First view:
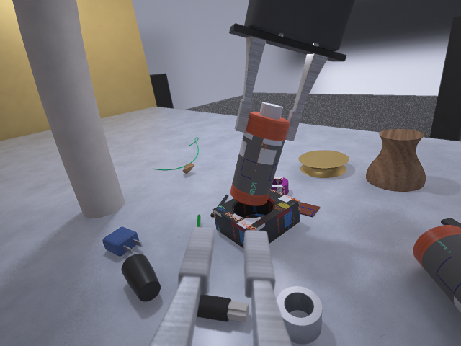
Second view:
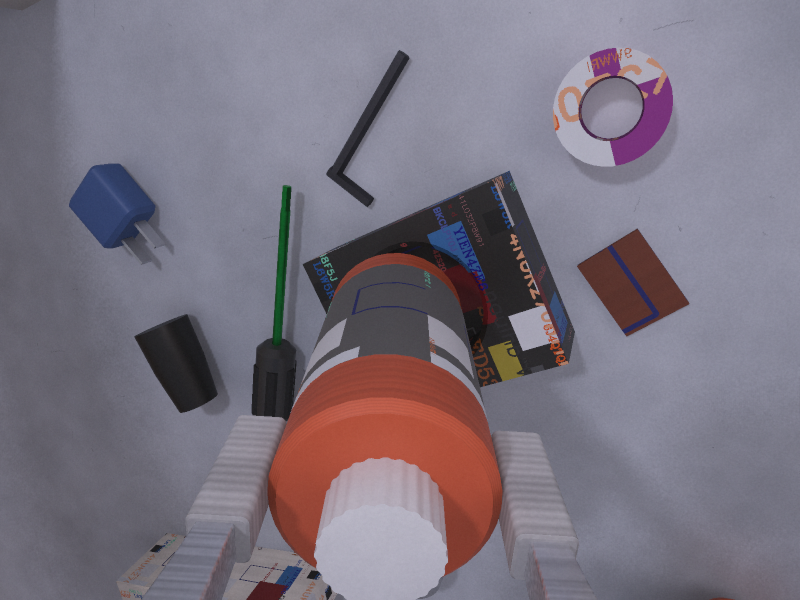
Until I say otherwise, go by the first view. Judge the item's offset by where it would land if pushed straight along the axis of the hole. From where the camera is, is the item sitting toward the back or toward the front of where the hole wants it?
back

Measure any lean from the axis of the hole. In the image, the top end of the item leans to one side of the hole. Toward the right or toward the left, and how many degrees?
Toward the right, 19°

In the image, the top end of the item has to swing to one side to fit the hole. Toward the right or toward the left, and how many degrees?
Toward the left, 19°

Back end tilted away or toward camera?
away

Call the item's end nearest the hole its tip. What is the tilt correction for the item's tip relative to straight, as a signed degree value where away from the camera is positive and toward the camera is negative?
+3°

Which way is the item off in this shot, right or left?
It's off to the left.

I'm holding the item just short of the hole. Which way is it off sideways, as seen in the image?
Left.
